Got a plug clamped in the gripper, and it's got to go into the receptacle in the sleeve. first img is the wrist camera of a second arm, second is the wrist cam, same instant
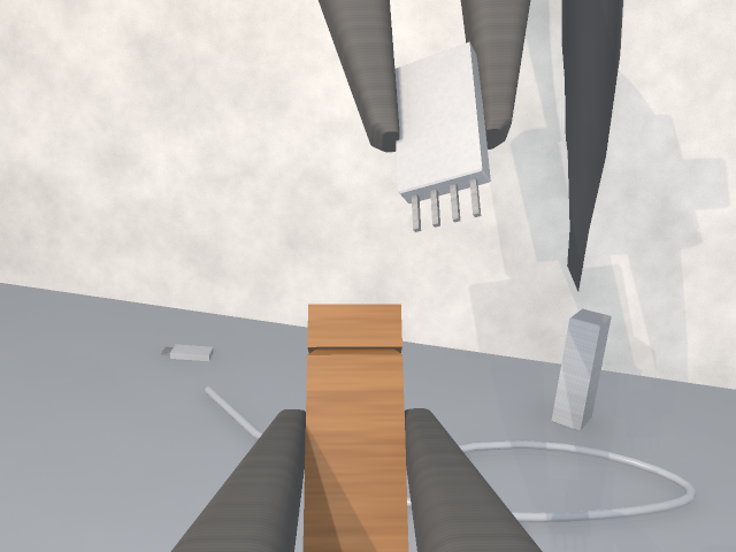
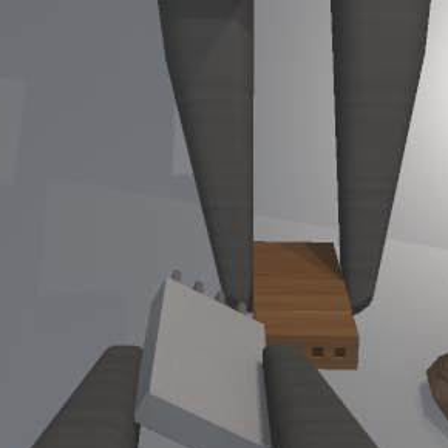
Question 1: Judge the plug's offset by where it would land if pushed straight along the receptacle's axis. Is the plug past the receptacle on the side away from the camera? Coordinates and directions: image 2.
No

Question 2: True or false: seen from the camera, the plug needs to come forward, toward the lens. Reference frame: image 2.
False

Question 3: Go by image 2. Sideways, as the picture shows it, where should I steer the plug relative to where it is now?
Further right

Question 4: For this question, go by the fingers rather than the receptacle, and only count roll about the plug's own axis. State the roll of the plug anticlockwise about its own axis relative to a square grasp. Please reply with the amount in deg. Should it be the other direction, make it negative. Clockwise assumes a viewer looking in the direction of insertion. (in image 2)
-28

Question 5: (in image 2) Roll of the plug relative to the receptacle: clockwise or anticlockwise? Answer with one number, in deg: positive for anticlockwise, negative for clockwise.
-28

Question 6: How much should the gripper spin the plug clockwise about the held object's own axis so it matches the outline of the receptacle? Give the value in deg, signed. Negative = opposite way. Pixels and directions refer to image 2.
-28

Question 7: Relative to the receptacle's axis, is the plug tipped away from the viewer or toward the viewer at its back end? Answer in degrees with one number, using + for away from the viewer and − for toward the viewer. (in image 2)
3

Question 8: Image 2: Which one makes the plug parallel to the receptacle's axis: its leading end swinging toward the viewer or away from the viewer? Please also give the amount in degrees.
3 degrees away

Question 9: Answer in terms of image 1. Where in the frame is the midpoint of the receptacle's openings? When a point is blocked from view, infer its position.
[354, 309]

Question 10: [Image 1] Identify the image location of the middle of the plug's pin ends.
[446, 223]

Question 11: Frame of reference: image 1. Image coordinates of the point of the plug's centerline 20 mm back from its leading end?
[439, 124]

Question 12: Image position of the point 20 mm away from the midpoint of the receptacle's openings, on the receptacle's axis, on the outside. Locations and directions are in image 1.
[354, 209]

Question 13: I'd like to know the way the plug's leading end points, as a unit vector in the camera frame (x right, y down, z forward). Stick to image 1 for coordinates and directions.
[0.01, 0.91, -0.42]

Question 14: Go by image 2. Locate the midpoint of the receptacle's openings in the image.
[306, 352]

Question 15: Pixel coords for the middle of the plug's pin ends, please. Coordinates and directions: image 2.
[209, 289]

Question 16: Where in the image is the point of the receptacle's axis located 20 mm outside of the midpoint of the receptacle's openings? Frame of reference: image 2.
[317, 422]

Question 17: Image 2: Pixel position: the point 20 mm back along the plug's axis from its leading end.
[205, 365]

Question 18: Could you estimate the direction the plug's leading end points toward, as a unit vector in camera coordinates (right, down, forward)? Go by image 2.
[0.01, -0.29, 0.96]

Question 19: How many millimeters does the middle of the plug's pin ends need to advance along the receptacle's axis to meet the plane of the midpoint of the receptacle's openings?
9.9 mm

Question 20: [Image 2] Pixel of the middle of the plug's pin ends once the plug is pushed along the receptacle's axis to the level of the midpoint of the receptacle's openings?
[211, 263]

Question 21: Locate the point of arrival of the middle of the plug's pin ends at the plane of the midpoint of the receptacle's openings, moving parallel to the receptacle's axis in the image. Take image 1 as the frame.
[449, 278]
